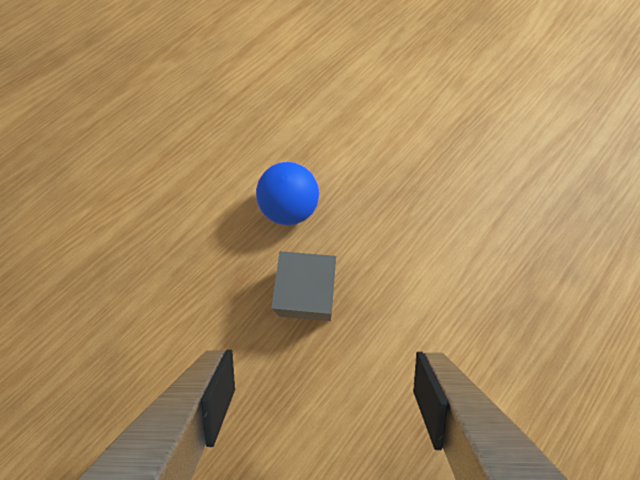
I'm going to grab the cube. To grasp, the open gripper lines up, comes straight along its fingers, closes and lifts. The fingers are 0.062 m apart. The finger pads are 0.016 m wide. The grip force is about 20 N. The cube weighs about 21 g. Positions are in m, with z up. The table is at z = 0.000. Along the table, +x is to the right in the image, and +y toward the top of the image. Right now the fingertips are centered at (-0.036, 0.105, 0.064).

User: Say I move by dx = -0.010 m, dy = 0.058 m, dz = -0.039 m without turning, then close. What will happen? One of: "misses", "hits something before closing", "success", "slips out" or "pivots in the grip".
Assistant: success

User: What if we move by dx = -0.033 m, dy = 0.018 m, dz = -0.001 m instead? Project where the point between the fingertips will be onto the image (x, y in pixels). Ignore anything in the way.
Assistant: (232, 316)

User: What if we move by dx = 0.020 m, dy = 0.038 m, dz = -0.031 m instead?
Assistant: (366, 282)

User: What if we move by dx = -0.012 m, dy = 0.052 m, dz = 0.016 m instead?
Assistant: (290, 213)

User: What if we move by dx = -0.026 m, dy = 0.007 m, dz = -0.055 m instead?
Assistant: (272, 354)

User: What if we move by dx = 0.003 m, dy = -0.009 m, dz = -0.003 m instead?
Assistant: (331, 399)

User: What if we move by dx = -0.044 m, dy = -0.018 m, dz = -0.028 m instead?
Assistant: (214, 417)
